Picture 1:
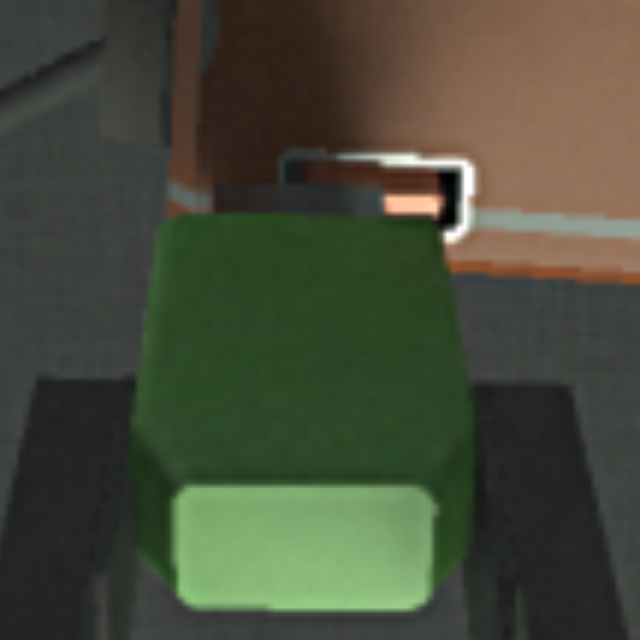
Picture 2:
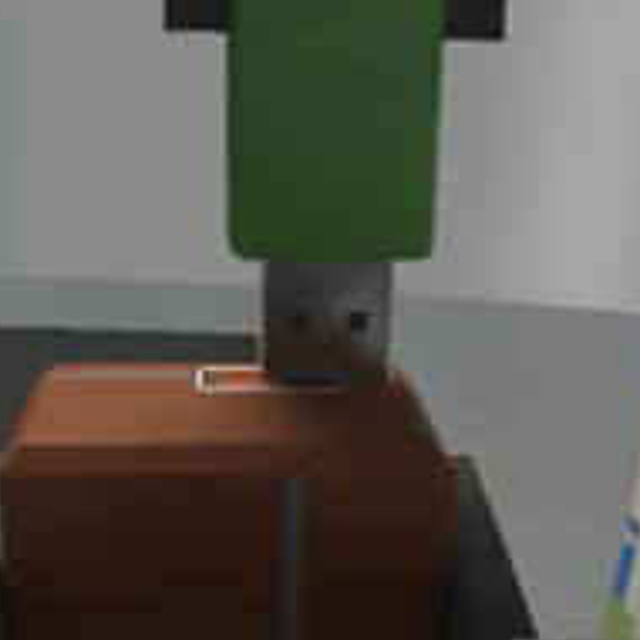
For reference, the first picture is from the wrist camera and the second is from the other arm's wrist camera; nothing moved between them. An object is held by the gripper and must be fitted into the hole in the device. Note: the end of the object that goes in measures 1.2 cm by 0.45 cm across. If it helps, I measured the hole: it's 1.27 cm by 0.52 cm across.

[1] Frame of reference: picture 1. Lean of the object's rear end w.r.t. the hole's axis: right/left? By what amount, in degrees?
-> 0°
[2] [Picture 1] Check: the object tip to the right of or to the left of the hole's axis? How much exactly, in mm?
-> 5.3 mm left
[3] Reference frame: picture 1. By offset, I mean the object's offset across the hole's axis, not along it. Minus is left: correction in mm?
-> 5.3 mm
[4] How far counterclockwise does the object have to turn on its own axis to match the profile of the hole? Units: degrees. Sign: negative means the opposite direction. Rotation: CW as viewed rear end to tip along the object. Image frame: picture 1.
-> -3
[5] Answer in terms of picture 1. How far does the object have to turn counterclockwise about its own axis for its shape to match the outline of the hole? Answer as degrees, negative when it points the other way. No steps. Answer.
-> -3
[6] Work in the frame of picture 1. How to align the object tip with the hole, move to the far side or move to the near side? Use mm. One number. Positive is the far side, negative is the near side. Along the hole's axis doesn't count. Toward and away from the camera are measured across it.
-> -1.0
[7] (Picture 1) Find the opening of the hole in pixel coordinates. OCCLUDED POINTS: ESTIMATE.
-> (373, 194)
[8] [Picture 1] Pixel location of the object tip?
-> (298, 213)
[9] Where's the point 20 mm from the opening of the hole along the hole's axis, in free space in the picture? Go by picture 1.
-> (385, 326)
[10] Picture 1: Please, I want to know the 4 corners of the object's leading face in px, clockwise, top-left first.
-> (212, 182), (385, 184), (383, 243), (212, 241)
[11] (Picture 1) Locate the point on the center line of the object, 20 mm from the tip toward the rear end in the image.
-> (300, 341)
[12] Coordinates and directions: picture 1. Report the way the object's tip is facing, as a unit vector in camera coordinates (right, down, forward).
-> [0.00, -0.51, 0.86]
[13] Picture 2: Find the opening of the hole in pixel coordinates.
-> (269, 379)
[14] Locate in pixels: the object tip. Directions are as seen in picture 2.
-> (323, 371)
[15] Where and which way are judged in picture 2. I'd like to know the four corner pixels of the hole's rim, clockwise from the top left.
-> (202, 370), (334, 371), (340, 388), (201, 388)
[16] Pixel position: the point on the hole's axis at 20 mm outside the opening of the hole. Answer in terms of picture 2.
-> (273, 165)
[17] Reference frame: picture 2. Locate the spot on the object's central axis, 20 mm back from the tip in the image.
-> (329, 162)
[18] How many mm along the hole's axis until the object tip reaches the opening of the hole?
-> 0.2 mm
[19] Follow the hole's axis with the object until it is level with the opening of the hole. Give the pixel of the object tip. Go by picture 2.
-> (323, 374)
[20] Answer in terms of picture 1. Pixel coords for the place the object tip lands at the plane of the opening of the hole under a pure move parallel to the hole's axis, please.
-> (298, 211)
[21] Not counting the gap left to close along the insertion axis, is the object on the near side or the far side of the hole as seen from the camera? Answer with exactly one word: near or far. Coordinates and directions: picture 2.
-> far
